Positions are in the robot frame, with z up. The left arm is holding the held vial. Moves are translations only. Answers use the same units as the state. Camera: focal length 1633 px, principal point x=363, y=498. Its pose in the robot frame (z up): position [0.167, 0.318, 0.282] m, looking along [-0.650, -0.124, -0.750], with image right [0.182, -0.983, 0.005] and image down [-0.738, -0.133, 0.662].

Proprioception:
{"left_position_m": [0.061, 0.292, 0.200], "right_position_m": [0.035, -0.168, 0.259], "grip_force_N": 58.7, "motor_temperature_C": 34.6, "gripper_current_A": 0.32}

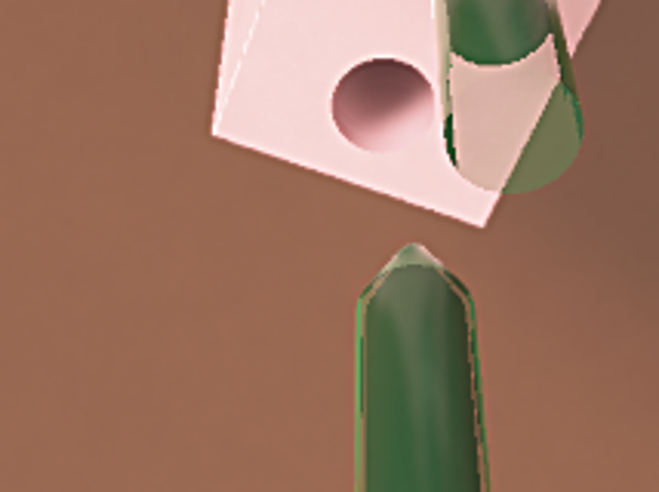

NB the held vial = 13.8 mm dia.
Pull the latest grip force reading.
58.7 N
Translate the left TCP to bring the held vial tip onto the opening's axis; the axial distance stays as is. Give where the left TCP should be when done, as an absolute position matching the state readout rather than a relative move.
[0.060, 0.295, 0.200]
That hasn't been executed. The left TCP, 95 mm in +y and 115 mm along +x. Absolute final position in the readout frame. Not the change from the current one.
[0.176, 0.387, 0.200]
